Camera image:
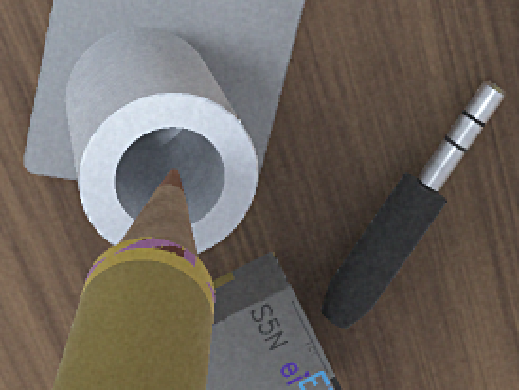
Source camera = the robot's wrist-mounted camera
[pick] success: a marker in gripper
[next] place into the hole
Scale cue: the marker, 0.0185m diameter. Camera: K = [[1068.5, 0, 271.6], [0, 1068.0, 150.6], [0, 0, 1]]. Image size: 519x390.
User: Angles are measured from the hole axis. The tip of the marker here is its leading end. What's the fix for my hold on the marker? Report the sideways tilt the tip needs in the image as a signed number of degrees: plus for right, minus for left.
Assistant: -13°
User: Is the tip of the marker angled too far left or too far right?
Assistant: Too far right
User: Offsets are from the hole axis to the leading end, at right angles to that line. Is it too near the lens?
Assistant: Yes
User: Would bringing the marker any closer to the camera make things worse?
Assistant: Yes
